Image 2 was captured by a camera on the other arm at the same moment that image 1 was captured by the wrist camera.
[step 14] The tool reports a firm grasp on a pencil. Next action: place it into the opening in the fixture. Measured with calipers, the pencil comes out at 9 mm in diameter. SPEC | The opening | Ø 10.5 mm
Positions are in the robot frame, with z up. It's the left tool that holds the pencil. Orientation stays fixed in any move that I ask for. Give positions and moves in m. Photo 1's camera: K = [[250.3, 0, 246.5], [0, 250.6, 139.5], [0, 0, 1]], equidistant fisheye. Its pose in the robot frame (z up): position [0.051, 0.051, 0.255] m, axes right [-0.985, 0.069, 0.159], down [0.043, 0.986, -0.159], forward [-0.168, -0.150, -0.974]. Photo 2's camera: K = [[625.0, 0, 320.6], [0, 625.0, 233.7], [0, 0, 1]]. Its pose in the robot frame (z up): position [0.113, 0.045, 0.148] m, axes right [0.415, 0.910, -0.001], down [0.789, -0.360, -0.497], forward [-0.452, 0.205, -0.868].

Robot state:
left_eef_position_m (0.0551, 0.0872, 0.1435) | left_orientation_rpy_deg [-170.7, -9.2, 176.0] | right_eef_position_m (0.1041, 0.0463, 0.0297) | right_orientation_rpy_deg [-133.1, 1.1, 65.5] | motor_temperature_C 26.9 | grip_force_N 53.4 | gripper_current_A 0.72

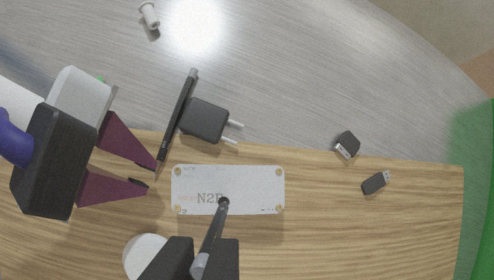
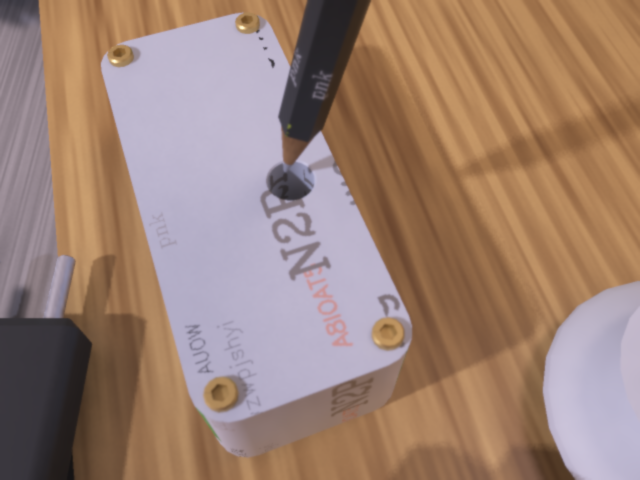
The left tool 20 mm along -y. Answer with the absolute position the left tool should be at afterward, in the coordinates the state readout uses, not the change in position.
(0.0551, 0.0672, 0.1435)
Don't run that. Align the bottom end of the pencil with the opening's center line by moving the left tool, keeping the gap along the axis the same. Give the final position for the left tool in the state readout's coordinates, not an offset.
(0.0562, 0.0879, 0.1435)
